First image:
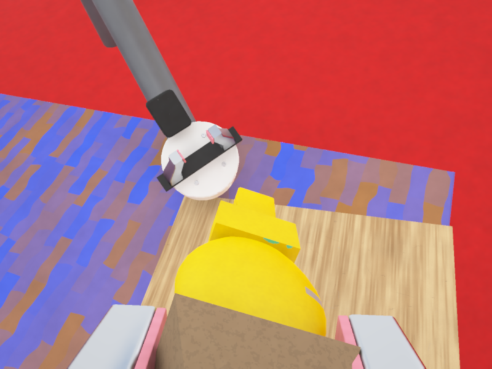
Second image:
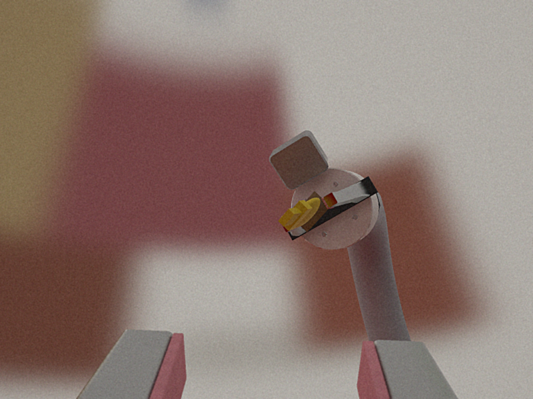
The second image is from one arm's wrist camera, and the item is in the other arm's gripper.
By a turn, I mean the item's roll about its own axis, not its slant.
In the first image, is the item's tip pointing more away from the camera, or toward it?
away
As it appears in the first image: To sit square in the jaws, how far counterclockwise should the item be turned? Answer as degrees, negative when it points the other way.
17.3
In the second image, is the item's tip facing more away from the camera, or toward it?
toward
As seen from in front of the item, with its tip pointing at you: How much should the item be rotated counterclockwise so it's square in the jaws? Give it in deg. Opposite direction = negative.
-17.3
